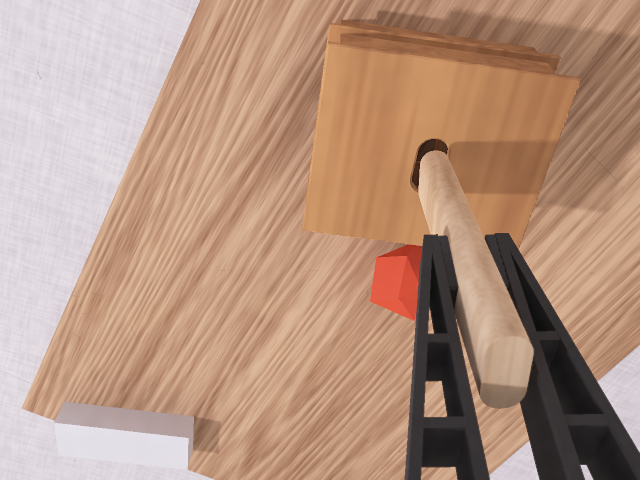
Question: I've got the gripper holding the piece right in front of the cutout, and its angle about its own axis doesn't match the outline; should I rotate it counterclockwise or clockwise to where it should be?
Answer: Rotate it 9° clockwise.

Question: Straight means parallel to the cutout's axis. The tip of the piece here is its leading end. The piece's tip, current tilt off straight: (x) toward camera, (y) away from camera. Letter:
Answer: y

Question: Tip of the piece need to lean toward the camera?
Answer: Yes

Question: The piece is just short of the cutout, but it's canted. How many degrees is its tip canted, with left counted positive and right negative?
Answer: +3°
